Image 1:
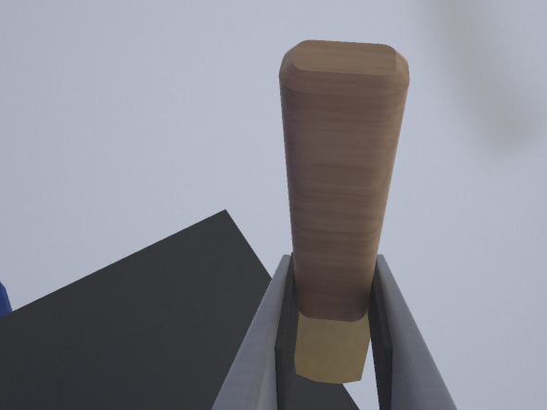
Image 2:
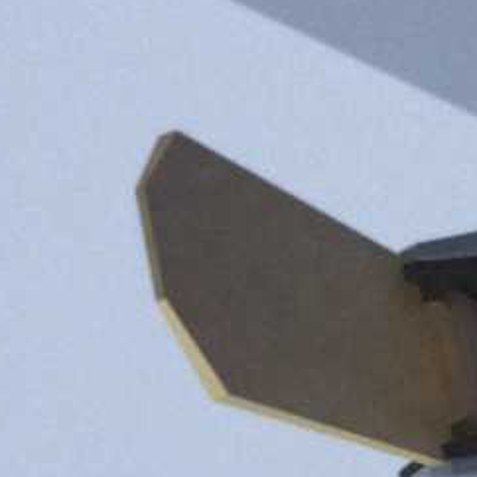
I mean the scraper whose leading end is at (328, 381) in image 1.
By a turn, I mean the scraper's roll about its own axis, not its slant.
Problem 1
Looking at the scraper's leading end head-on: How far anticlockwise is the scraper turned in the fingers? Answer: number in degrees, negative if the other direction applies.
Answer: 5
